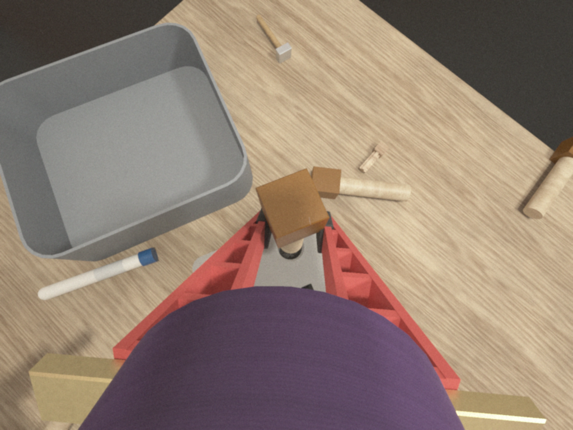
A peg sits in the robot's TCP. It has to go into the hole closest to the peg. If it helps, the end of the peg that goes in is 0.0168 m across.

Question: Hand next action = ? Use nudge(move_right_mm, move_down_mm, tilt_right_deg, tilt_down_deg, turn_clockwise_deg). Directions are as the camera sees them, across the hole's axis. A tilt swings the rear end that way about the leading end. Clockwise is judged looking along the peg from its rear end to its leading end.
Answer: nudge(-0.4, 0.0, 0, 0, 0)
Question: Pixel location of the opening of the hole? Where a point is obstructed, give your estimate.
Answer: (290, 247)
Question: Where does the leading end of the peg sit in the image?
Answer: (290, 241)
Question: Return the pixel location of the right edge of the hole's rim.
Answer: (302, 247)
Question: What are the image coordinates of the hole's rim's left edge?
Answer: (278, 247)
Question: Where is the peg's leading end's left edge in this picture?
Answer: (278, 241)
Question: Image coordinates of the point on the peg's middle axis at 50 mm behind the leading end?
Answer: (291, 225)
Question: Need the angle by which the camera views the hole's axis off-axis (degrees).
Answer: 8.8°
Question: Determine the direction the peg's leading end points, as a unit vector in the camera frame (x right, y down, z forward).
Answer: [0.01, 0.25, 0.97]
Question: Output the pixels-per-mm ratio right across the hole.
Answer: 1.3
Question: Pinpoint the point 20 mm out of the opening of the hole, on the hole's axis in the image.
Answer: (290, 243)
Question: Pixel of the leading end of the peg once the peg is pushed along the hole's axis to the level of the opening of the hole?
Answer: (290, 247)
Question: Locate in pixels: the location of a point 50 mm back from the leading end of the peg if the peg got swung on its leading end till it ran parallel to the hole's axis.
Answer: (291, 225)
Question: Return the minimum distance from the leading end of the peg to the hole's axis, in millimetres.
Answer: 0.4 mm
